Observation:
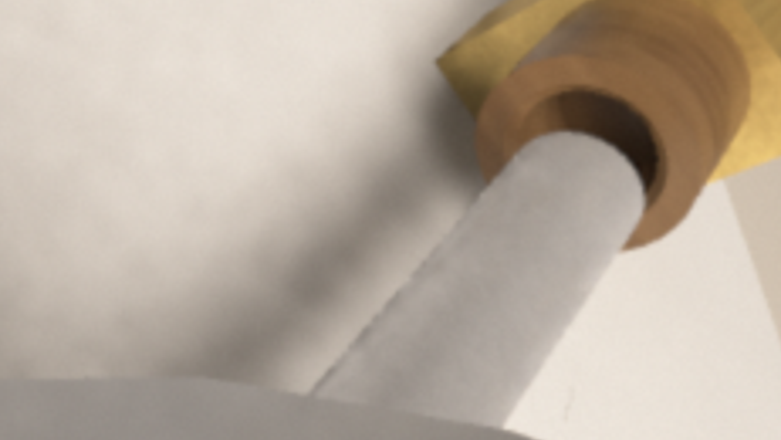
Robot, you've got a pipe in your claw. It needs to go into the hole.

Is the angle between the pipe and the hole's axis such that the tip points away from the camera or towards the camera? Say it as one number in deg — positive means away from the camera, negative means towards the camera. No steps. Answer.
0
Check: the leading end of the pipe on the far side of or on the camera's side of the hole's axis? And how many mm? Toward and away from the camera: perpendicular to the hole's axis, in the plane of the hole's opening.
camera's side, 3.3 mm
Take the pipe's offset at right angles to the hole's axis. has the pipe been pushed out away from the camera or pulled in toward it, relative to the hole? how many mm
pulled in toward the camera, 3.3 mm
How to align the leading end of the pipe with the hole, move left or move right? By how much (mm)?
left, 1.5 mm
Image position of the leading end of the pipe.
(574, 191)
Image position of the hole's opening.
(582, 157)
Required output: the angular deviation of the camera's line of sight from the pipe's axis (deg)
33°
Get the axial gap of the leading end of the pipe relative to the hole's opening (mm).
11.8 mm
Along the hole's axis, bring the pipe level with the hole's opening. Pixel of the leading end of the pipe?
(610, 144)
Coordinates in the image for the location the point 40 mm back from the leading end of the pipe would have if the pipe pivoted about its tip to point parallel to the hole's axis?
(411, 403)
